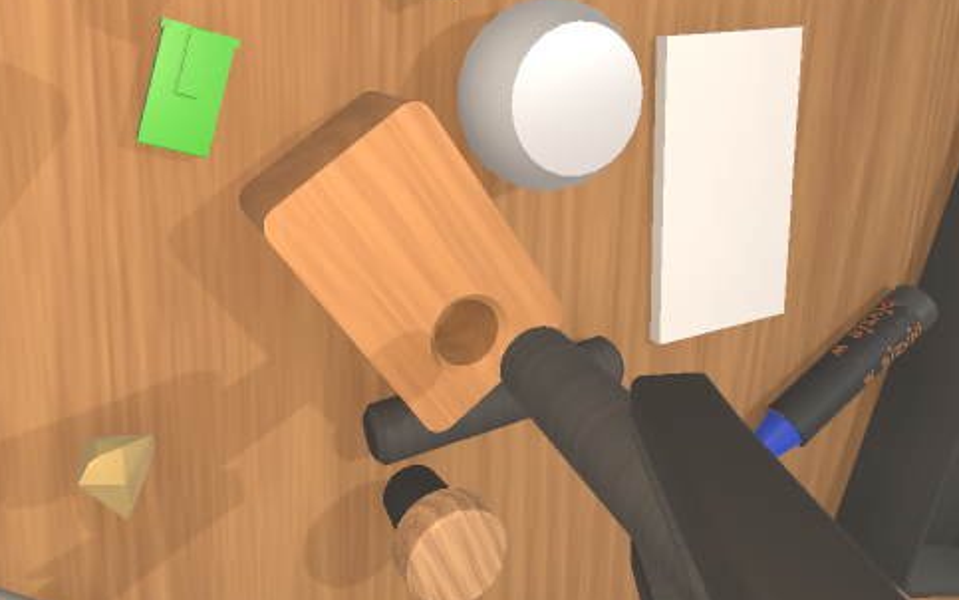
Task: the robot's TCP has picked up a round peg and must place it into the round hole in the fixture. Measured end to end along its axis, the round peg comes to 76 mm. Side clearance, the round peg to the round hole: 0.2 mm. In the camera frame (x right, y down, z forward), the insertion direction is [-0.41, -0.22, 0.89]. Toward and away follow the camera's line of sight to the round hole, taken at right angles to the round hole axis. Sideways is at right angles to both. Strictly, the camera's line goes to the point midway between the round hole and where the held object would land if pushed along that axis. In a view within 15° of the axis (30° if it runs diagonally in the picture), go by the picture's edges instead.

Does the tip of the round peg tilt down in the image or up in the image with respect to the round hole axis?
up
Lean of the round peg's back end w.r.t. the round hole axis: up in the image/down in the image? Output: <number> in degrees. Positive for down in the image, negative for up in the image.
+5
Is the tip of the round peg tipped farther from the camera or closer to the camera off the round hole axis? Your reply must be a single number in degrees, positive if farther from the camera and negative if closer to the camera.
+2
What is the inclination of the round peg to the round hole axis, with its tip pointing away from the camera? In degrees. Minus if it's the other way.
+2
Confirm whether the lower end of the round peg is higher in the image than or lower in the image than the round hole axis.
higher
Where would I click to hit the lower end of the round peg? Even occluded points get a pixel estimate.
(532, 359)
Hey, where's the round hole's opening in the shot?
(470, 335)
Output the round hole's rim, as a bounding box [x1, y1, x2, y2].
[438, 302, 501, 368]
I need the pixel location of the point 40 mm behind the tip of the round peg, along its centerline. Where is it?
(637, 465)
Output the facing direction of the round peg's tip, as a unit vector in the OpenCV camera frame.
[-0.33, -0.27, 0.91]
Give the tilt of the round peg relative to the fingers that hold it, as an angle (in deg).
19°
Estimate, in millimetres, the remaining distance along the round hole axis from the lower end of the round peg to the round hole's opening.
27.1 mm
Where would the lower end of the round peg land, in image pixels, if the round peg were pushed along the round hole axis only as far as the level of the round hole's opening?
(475, 316)
